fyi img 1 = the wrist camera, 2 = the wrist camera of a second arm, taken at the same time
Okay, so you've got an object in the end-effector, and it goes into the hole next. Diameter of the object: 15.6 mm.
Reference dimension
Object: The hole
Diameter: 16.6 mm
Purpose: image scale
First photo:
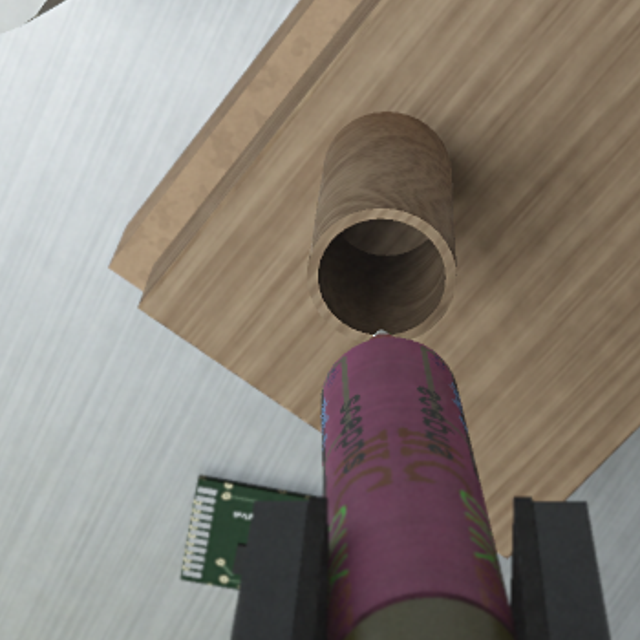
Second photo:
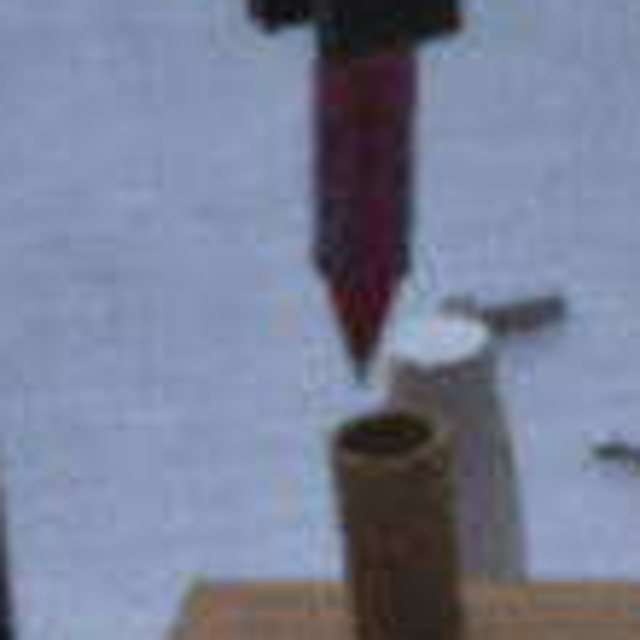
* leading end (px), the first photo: [381, 336]
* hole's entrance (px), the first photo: [381, 278]
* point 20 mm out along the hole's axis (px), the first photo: [378, 348]
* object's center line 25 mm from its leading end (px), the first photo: [391, 416]
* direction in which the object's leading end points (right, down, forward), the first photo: [-0.07, -0.38, 0.92]
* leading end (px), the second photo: [361, 386]
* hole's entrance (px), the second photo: [386, 435]
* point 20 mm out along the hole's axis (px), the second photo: [372, 324]
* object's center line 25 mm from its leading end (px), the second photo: [363, 242]
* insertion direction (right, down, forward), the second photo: [0.11, 0.90, 0.41]
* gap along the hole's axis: 10.1 mm
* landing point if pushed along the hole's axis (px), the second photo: [368, 442]
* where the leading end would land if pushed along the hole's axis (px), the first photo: [382, 301]
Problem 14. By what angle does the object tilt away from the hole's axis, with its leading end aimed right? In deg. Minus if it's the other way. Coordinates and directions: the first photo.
-4
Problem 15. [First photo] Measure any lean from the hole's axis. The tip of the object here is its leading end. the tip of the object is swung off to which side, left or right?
left
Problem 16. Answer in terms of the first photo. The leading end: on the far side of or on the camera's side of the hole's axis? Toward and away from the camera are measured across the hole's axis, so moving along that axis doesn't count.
far side
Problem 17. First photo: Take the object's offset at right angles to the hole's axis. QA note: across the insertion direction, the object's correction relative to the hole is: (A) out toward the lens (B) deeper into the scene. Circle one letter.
A
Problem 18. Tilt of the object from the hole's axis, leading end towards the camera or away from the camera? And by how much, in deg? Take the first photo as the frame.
6° away
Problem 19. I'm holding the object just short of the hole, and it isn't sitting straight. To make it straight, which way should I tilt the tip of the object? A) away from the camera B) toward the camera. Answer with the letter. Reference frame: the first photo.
B
